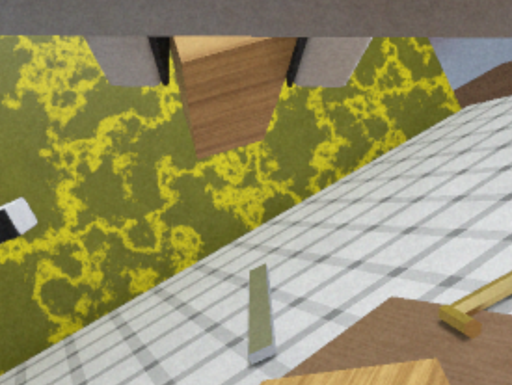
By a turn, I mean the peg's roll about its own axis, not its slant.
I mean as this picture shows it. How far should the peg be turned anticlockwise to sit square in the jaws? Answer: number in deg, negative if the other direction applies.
-17
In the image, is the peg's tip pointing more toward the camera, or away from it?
away
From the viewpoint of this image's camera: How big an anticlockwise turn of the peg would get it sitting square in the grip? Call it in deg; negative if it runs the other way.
-17
